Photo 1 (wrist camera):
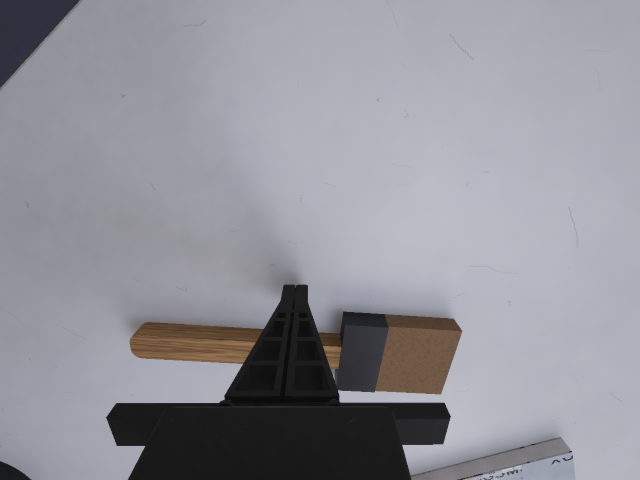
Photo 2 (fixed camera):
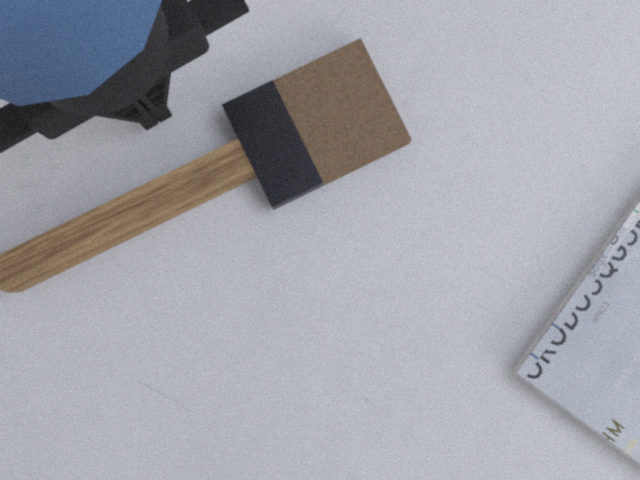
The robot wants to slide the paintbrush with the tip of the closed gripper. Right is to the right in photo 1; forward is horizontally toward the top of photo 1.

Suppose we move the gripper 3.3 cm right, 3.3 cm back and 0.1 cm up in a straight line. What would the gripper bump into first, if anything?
The paintbrush
